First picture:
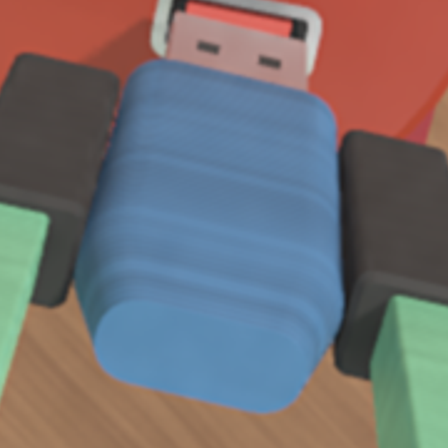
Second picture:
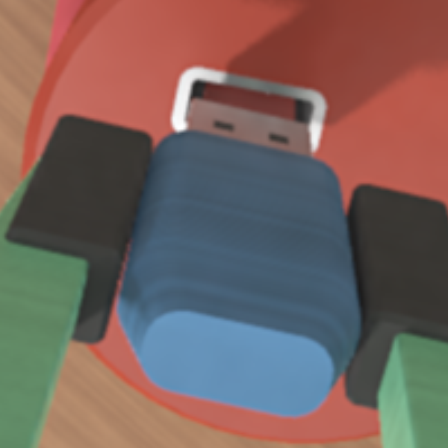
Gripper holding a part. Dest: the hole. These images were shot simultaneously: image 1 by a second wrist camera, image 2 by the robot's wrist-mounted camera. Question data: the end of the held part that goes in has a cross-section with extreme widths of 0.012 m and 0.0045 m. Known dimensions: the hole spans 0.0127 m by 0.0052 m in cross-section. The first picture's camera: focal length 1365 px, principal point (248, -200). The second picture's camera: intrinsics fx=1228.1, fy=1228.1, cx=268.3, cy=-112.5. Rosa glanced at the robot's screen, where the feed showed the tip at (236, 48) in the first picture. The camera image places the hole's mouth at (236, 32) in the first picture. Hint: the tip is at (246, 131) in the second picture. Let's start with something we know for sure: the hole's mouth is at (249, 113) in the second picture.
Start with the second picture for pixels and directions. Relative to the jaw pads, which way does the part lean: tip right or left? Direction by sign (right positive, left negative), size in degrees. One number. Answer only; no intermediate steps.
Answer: -1
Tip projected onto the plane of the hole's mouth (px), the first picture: (237, 30)
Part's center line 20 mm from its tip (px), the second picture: (242, 222)
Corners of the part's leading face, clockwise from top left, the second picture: (192, 96), (310, 124), (299, 166), (181, 139)
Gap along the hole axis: 4.0 mm
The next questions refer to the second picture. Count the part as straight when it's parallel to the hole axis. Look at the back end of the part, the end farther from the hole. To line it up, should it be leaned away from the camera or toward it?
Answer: Away
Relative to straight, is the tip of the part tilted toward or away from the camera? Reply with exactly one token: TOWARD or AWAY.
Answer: AWAY
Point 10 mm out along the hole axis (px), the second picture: (245, 155)
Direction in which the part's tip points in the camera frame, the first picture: [0.04, -0.27, 0.96]
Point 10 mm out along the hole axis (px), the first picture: (231, 81)
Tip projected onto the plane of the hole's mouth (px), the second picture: (247, 115)
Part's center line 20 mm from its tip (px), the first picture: (222, 169)
